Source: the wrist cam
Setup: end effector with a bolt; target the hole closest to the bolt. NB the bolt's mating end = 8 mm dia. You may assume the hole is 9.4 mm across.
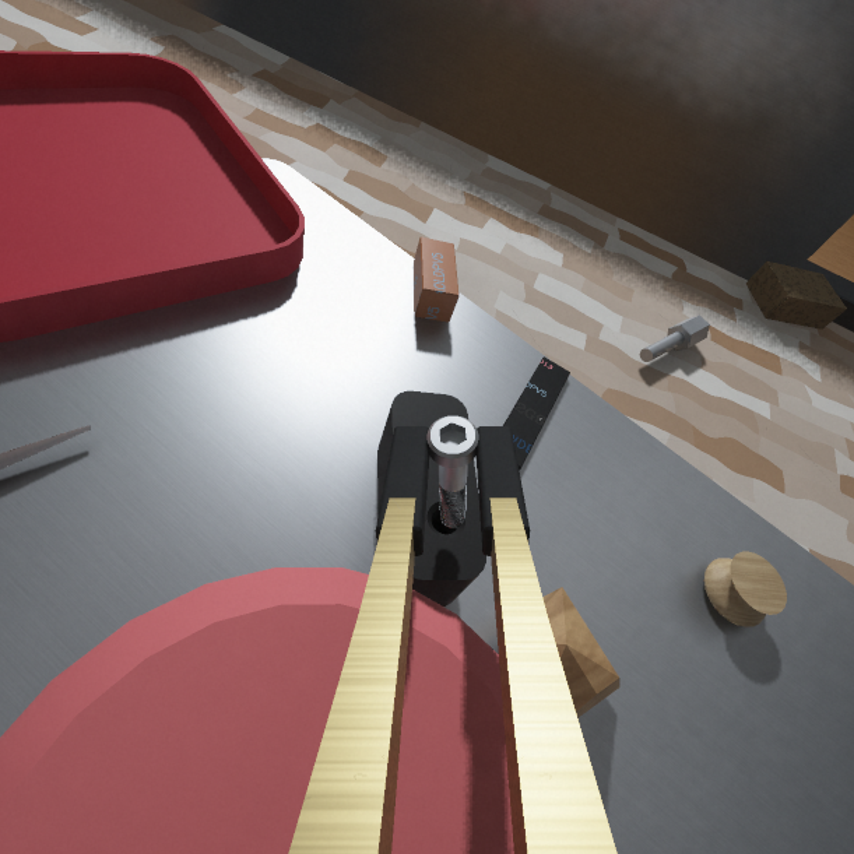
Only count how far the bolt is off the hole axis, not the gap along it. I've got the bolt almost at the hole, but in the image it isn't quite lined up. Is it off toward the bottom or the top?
bottom

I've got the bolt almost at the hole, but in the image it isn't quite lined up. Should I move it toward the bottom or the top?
top

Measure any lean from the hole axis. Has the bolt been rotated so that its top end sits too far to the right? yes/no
no
